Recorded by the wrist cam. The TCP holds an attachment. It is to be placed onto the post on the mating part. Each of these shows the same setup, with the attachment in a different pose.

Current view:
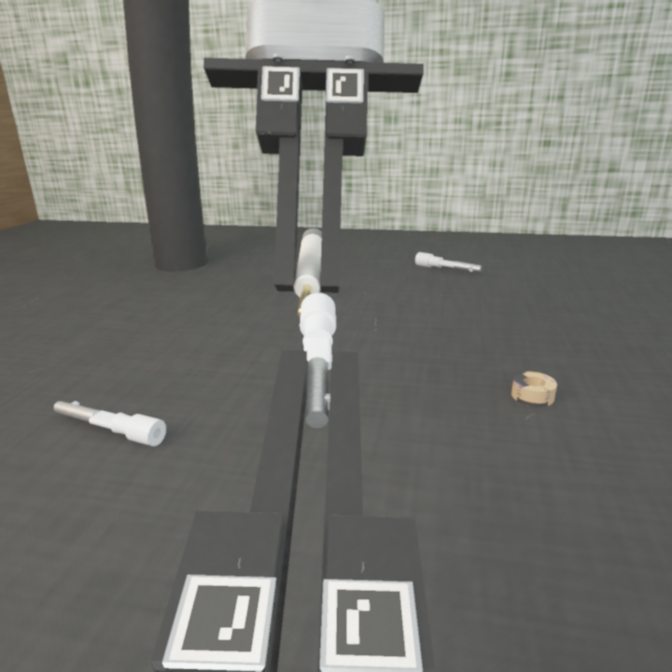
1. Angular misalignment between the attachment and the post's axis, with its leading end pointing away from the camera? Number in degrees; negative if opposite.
1

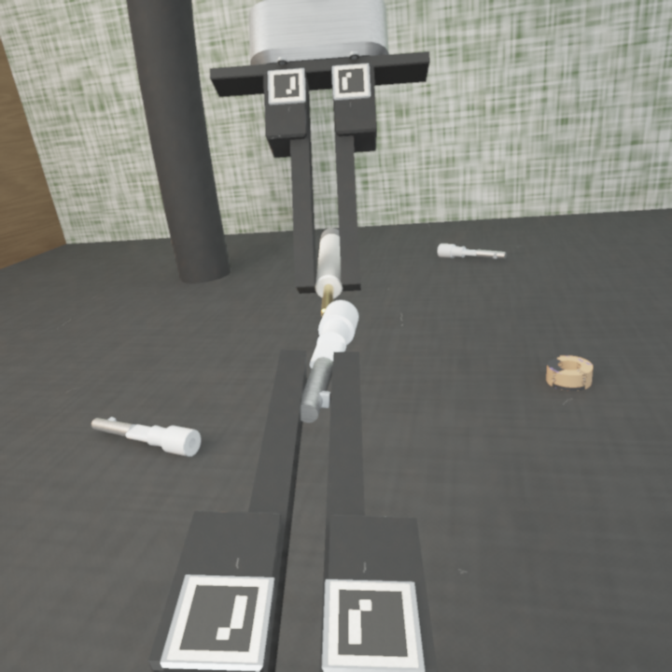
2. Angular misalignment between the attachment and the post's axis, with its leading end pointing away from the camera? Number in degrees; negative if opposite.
4

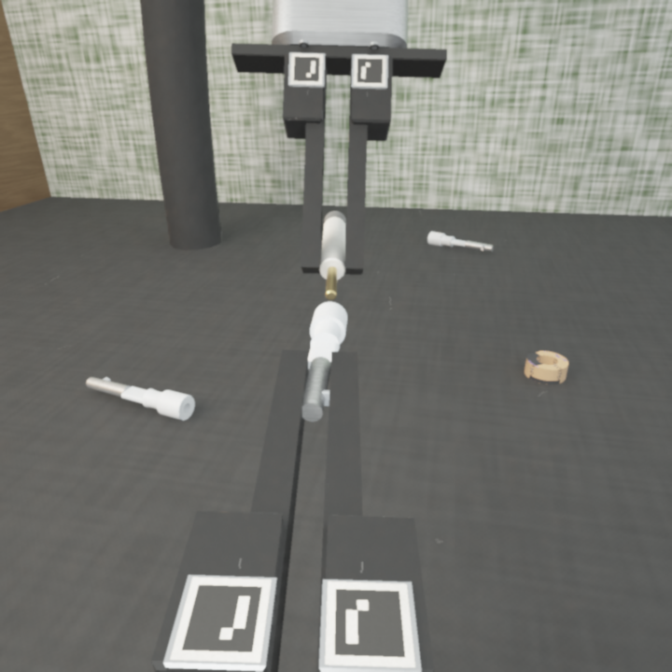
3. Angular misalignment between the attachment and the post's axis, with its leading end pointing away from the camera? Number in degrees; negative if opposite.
8
